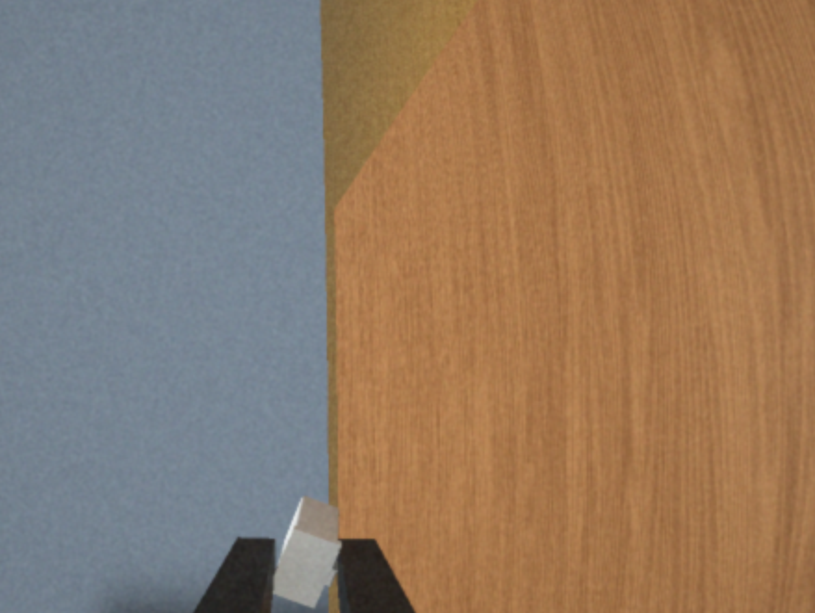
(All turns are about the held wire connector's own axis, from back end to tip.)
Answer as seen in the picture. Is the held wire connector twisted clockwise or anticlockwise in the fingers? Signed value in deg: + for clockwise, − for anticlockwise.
20
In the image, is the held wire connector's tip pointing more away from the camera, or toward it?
away
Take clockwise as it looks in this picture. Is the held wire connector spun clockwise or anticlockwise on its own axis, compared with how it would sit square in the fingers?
clockwise
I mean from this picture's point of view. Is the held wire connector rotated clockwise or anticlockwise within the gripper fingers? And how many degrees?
clockwise, 20°
